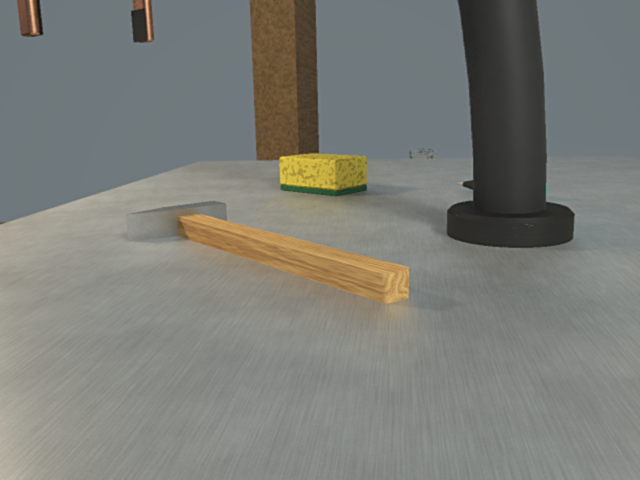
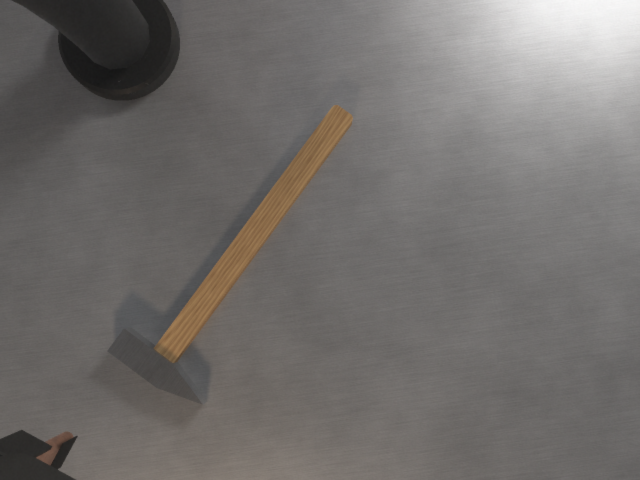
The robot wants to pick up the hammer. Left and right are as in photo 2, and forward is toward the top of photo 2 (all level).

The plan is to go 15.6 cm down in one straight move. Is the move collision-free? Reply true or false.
false
